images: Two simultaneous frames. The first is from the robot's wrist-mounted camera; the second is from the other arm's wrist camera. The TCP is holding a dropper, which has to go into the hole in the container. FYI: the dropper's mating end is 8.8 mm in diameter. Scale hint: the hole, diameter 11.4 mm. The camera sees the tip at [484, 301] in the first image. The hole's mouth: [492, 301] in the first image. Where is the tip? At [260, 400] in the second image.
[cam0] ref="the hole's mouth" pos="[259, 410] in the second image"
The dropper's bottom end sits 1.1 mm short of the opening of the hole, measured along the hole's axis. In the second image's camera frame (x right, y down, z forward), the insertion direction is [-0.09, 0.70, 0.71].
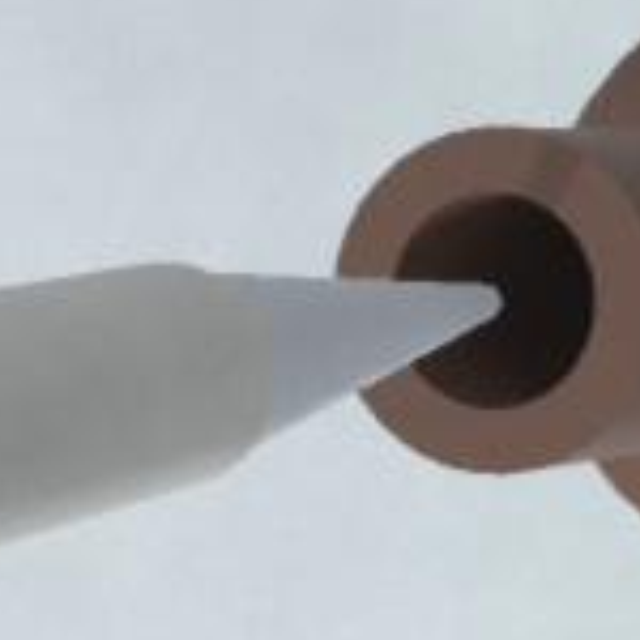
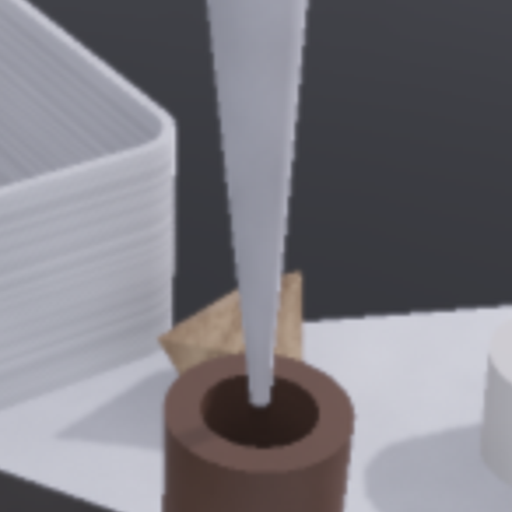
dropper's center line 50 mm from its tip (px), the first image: [114, 388]
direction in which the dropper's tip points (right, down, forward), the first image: [0.46, -0.10, 0.88]
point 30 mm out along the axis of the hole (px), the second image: [278, 120]
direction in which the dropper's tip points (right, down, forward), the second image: [-0.03, 0.75, 0.66]
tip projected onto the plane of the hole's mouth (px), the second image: [259, 409]
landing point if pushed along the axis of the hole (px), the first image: [492, 301]
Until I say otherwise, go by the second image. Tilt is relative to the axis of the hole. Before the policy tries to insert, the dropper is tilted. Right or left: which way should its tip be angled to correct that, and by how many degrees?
Left, 3.6 degrees
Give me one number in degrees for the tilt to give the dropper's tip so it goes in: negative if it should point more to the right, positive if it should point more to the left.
+3.6°
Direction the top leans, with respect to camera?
Away from the camera.
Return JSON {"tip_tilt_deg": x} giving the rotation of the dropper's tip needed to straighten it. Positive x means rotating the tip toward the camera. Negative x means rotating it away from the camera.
{"tip_tilt_deg": -4.4}
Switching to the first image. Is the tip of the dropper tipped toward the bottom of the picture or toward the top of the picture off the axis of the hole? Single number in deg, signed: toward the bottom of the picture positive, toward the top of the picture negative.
-2.9
